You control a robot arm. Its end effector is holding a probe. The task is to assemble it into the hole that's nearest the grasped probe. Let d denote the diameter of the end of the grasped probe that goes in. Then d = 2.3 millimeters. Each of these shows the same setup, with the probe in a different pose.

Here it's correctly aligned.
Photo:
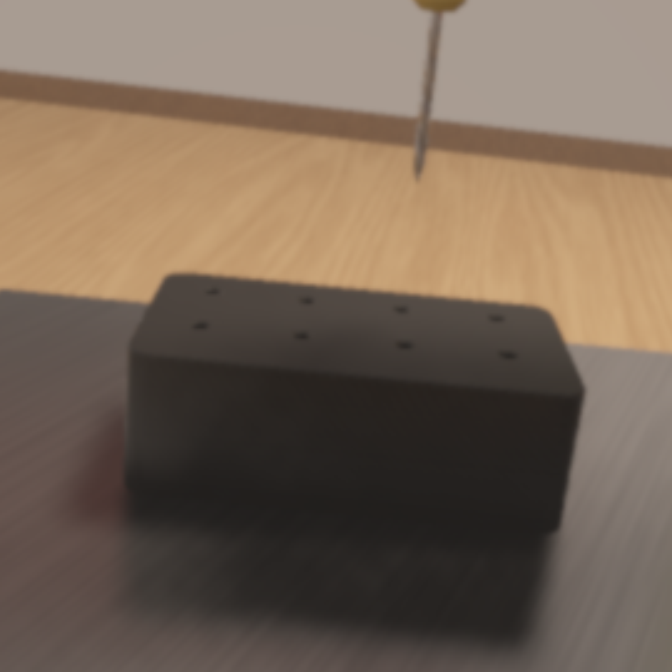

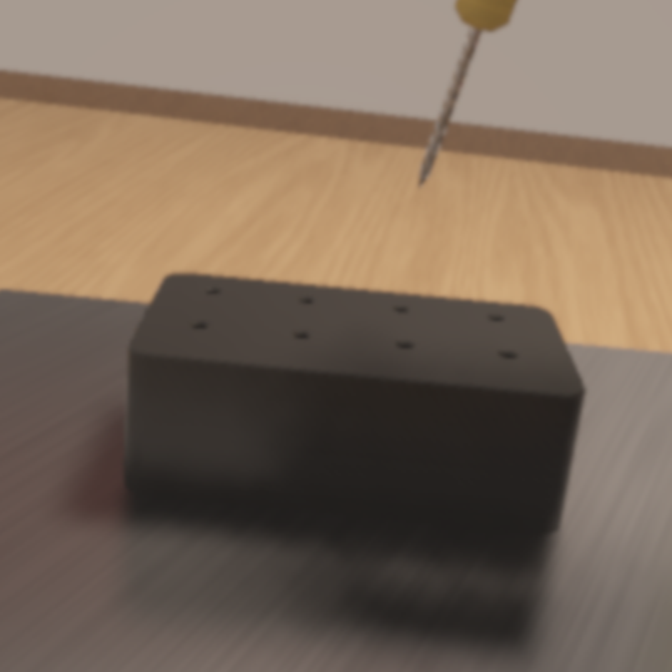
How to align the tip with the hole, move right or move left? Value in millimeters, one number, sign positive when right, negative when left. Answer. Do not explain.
-1
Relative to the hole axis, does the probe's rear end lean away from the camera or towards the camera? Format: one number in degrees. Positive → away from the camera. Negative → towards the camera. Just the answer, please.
-7
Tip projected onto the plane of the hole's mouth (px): (404, 313)

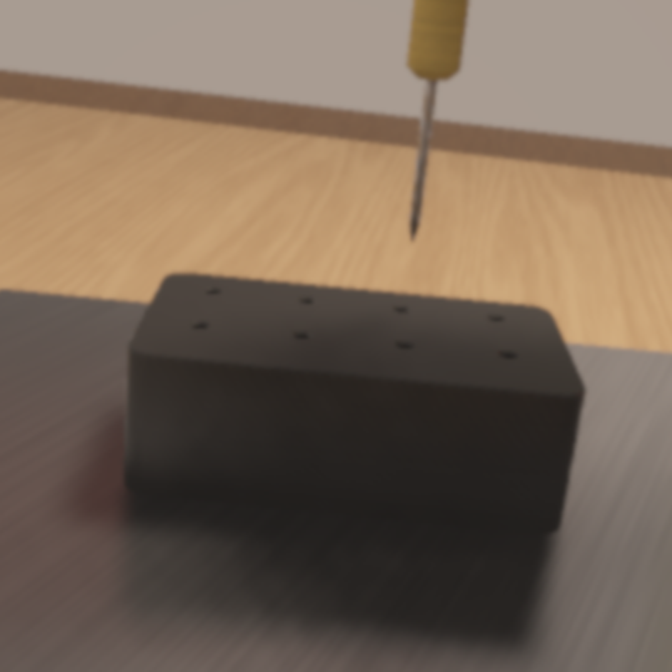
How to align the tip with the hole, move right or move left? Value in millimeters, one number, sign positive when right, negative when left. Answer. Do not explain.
-1
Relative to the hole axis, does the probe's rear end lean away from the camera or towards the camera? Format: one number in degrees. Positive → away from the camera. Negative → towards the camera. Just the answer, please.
0
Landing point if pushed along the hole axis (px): (404, 306)

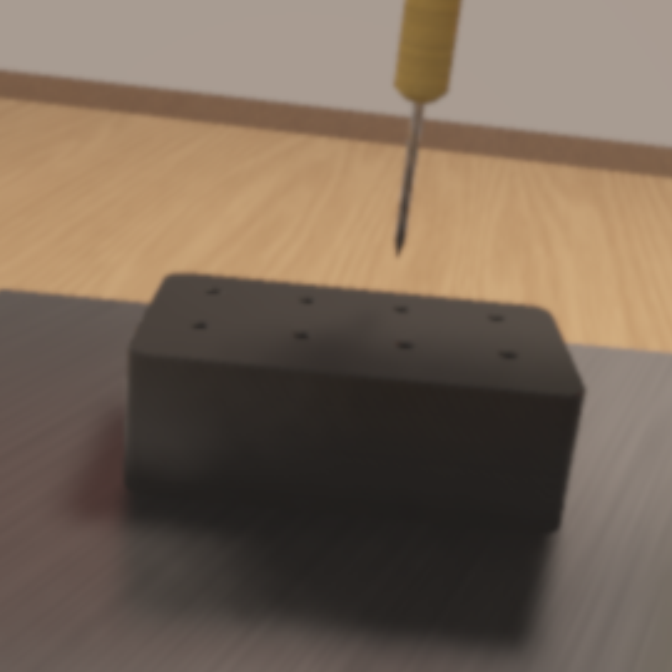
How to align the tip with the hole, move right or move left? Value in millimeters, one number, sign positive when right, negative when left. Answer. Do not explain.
2
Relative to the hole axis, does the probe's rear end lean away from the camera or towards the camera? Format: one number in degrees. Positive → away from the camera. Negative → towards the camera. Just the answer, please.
-6
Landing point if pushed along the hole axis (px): (391, 308)

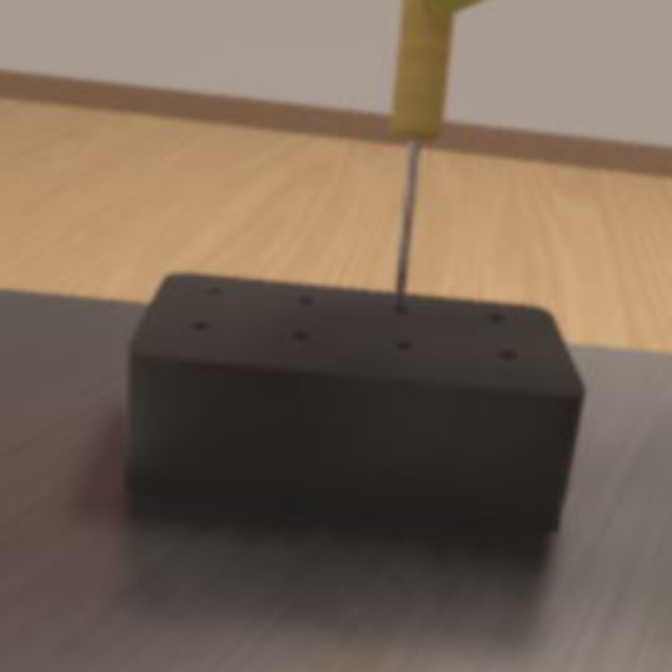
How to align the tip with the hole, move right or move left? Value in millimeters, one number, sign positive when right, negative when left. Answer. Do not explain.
1
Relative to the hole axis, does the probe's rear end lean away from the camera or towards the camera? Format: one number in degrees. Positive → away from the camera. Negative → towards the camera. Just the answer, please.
10
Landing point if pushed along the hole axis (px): (398, 310)

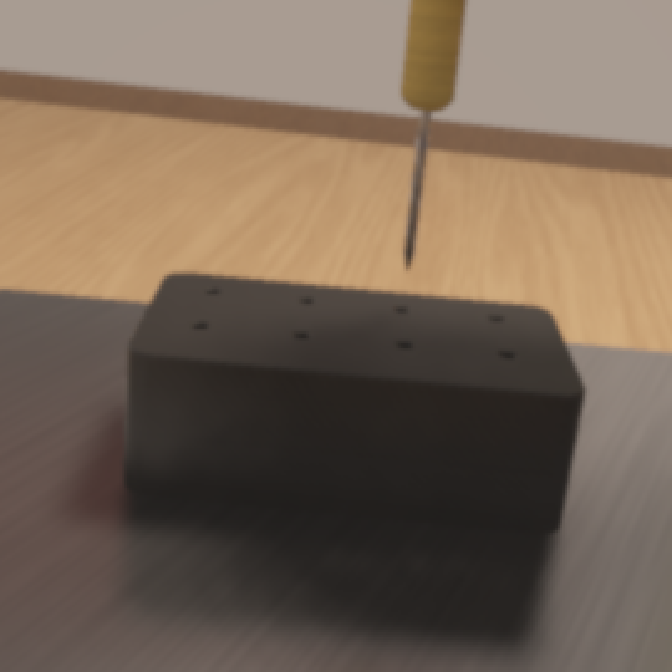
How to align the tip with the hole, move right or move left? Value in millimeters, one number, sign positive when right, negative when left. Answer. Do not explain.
0
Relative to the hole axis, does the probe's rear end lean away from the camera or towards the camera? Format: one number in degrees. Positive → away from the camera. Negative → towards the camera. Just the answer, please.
0
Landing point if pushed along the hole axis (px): (402, 309)

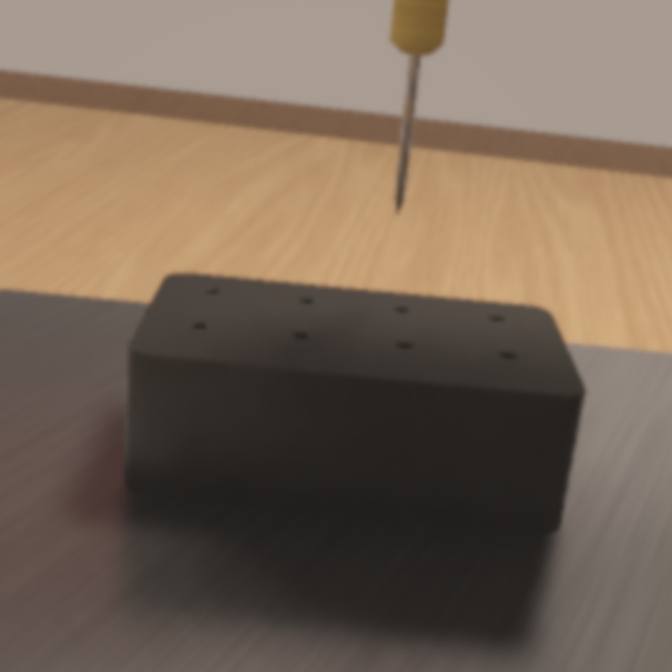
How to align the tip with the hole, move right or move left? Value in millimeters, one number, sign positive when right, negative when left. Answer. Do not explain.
3
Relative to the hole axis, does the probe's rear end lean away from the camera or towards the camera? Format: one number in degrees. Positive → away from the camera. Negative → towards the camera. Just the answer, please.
-4
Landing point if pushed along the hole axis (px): (387, 300)
